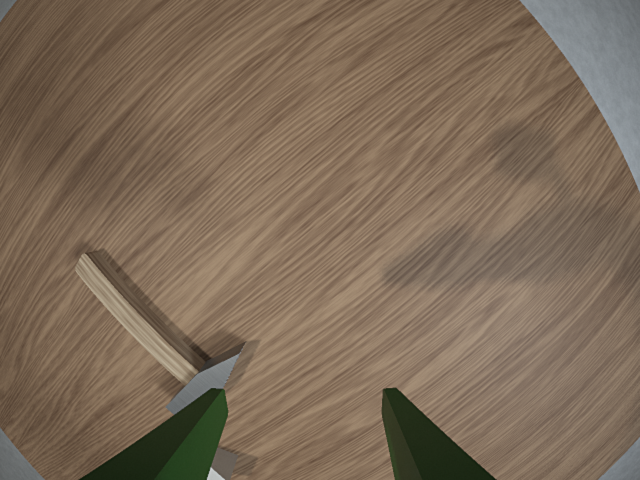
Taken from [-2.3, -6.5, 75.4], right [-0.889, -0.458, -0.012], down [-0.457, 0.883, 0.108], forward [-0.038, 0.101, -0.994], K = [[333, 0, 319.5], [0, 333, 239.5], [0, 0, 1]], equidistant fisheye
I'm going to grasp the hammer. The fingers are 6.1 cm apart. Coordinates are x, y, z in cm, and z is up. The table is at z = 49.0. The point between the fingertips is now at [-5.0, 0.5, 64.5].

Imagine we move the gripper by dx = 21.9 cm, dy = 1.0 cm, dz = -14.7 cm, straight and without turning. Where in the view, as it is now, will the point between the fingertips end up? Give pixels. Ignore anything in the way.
[97, 191]

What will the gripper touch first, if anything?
Nothing
